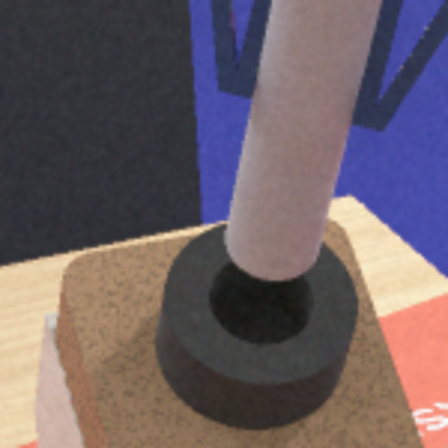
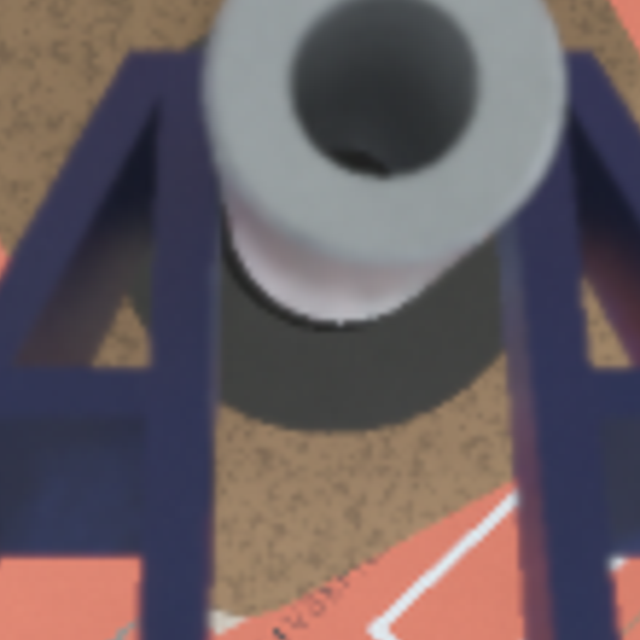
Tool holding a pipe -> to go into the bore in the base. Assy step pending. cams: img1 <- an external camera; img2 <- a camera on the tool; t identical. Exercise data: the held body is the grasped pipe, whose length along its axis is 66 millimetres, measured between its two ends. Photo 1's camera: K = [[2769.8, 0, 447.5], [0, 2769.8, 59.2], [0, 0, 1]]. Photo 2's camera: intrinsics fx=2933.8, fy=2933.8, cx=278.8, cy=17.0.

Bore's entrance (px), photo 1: (261, 299)
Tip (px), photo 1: (272, 240)
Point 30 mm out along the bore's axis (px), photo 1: (289, 180)
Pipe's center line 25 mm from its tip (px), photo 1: (296, 136)
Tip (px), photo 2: (342, 208)
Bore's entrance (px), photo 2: (331, 212)
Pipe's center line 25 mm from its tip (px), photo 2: (353, 173)
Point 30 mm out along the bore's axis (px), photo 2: (341, 174)
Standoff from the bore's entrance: 0.014 m
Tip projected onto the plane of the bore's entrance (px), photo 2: (337, 223)
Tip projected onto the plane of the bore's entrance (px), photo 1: (260, 295)
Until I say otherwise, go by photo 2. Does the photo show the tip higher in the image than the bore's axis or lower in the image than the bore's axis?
Lower
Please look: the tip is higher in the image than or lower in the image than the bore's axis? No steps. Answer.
Lower
